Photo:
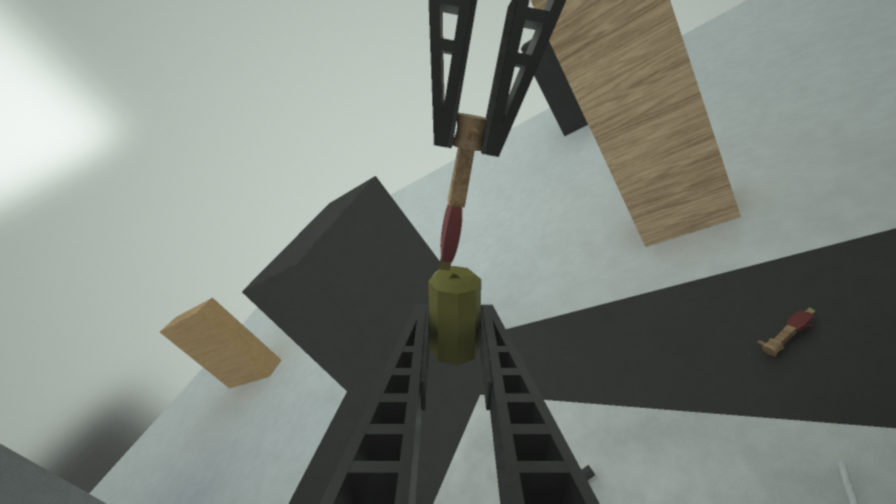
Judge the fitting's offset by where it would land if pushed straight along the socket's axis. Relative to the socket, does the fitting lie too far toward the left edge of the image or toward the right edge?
It lies too far toward the left edge.

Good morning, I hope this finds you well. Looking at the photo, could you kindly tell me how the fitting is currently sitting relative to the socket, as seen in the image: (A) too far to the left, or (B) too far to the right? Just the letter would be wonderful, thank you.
A

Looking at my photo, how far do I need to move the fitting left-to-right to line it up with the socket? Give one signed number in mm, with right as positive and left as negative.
+4.1 mm

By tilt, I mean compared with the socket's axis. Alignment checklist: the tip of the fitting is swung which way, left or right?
left

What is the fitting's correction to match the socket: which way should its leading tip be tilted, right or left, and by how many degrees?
Right, 10 degrees

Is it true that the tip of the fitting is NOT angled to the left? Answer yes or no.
no
